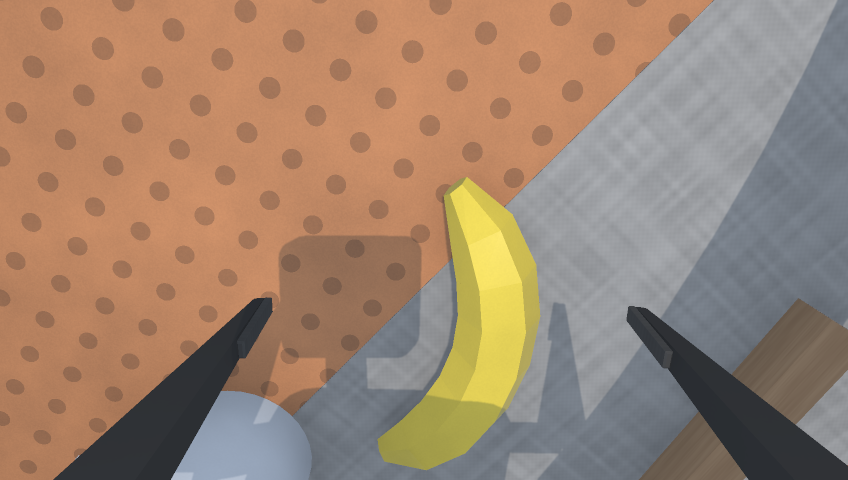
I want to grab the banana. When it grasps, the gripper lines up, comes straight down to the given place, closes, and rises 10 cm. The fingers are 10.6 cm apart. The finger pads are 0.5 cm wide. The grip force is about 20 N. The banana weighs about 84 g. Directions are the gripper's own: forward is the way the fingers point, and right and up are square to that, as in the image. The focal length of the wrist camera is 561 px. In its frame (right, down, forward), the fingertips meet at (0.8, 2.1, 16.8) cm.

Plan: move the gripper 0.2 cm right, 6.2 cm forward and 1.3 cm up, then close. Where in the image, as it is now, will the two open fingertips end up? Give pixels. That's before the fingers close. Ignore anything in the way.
(315, 209) and (581, 216)

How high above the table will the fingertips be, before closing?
1.4 cm

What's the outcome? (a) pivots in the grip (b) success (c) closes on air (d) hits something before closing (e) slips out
e
